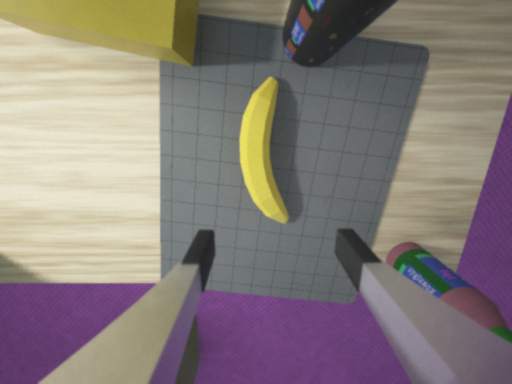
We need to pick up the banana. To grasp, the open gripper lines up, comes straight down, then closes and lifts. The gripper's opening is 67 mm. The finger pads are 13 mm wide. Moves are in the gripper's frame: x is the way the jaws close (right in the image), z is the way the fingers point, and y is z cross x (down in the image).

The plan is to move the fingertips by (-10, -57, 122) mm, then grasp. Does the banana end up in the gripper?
Yes.

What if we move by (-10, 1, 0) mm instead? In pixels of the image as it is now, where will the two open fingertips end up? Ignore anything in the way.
(197, 243) and (317, 242)

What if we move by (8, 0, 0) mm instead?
(228, 242) and (349, 241)

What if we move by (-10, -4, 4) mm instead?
(198, 233) and (316, 232)

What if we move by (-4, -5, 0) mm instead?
(207, 233) and (329, 232)

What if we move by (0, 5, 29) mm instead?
(222, 227) and (320, 226)

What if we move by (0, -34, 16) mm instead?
(216, 175) and (331, 174)

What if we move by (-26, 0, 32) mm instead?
(185, 219) and (282, 218)

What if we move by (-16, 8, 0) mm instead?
(188, 255) and (306, 254)
